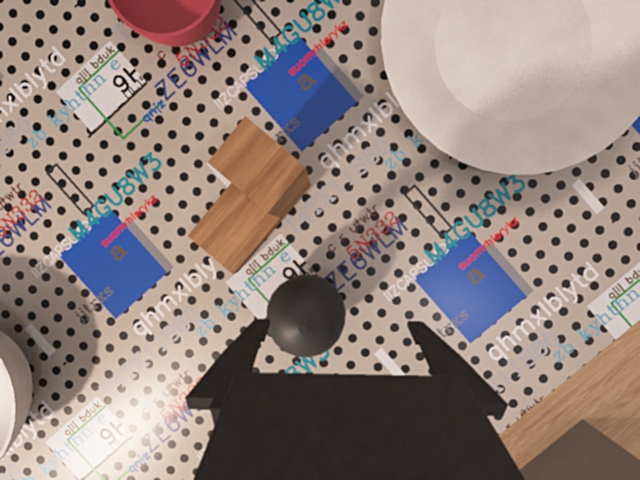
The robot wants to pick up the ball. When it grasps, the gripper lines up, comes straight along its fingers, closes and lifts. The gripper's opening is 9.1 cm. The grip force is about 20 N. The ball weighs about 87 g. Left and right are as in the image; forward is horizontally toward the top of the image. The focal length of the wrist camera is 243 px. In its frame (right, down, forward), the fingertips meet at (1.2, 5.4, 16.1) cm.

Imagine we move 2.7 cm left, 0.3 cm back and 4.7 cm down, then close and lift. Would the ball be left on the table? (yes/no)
no

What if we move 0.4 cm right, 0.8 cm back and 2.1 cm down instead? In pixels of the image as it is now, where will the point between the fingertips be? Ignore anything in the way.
(341, 322)

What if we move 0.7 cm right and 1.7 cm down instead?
(346, 314)

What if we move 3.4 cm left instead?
(287, 321)

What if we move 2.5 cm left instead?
(300, 321)

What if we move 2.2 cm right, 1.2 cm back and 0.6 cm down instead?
(369, 335)

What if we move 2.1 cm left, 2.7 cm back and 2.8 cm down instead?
(309, 342)

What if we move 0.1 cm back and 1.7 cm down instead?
(336, 314)
